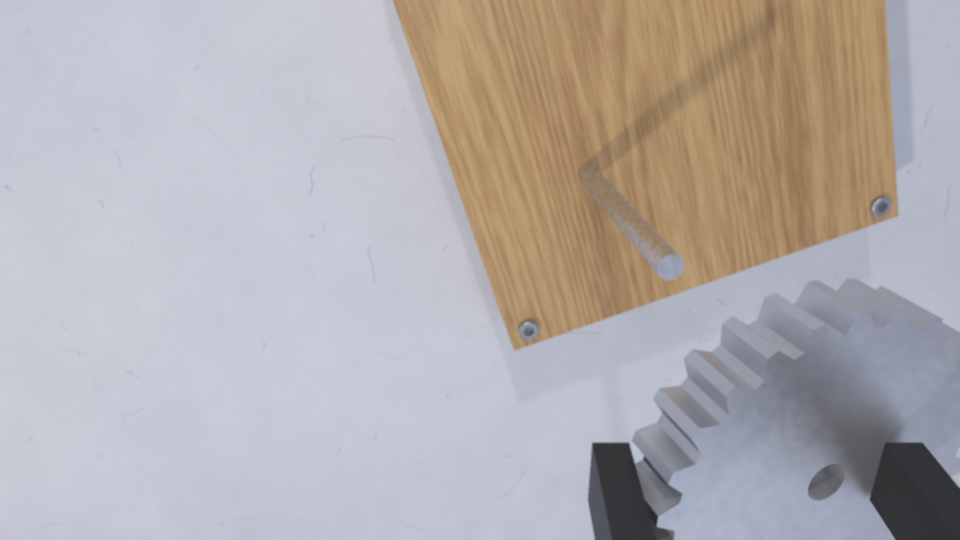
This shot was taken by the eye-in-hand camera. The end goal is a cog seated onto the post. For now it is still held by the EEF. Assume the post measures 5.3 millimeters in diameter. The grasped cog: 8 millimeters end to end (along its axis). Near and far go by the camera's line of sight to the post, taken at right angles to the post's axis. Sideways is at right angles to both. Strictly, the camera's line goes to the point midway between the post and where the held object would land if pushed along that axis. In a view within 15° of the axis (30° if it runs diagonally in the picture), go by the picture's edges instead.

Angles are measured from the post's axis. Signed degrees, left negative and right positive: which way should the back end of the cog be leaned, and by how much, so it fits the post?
-8°

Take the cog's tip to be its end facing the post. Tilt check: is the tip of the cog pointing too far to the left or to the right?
left

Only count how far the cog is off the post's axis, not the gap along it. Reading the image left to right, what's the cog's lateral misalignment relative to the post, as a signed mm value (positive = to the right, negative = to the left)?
-4 mm

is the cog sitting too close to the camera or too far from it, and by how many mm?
too far from the camera, 1 mm

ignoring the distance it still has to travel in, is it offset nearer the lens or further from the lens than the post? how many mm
further from the lens, 1 mm

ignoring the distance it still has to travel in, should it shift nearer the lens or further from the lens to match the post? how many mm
nearer the lens, 1 mm
